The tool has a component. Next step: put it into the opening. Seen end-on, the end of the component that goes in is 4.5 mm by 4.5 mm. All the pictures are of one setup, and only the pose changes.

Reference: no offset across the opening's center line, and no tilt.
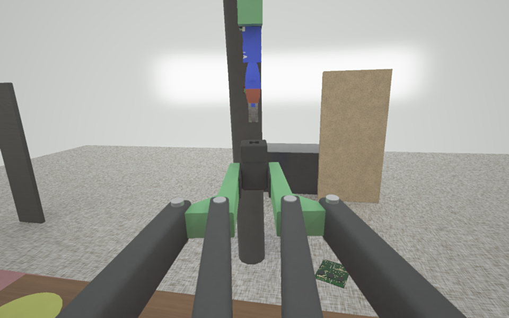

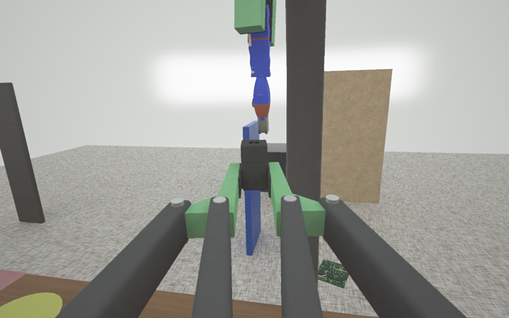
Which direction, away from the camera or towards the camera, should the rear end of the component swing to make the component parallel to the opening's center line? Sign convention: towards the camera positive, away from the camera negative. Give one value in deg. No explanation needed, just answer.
-15
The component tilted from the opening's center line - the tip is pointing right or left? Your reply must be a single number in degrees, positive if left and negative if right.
-3
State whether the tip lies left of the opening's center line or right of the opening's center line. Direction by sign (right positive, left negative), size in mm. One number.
5.0
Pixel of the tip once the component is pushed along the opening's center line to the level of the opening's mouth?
(263, 142)
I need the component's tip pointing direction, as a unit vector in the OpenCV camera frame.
[0.06, 0.84, 0.54]

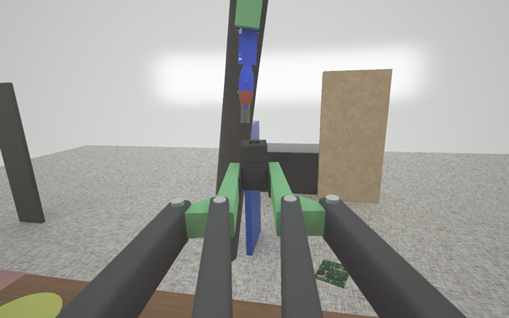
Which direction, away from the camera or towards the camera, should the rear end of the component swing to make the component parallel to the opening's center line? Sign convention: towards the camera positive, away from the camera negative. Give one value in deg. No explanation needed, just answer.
-3
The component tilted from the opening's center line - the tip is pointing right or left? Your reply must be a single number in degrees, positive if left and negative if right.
4
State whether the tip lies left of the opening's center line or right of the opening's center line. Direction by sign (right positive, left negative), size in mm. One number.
-4.2
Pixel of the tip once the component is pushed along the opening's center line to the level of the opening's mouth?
(245, 141)
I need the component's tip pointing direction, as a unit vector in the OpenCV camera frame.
[-0.05, 0.93, 0.35]

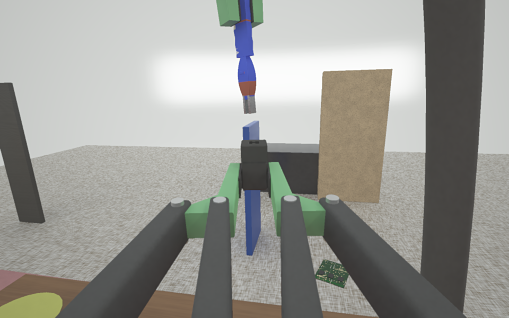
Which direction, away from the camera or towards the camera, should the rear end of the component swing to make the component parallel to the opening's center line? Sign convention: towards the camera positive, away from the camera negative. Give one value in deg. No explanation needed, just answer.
4
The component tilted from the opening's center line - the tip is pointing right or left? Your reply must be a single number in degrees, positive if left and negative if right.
-4
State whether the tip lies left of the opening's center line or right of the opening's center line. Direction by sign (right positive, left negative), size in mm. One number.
-1.6
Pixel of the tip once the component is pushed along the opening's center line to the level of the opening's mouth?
(250, 139)
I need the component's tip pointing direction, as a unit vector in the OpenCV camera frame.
[0.09, 0.97, 0.23]
